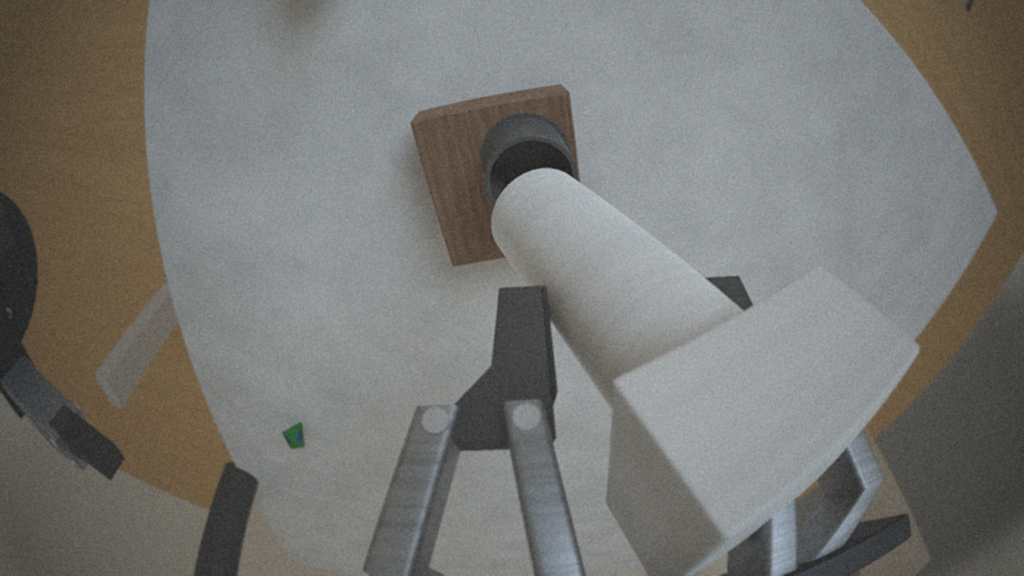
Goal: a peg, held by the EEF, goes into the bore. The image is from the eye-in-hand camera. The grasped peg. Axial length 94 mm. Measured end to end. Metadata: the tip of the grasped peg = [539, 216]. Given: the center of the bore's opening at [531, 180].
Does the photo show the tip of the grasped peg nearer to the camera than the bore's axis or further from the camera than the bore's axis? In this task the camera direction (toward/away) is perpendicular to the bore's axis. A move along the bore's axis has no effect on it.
Nearer

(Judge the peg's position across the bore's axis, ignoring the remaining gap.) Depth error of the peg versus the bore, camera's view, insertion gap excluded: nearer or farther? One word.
nearer

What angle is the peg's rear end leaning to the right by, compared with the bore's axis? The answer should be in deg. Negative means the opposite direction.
18

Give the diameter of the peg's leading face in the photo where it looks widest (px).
101

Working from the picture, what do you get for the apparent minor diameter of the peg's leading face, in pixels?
83

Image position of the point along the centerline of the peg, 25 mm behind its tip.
[581, 259]

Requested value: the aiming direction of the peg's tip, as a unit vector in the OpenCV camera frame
[-0.35, -0.55, 0.76]

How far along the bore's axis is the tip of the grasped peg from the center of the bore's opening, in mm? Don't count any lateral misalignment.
35 mm

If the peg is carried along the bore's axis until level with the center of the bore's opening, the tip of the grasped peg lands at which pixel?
[529, 173]
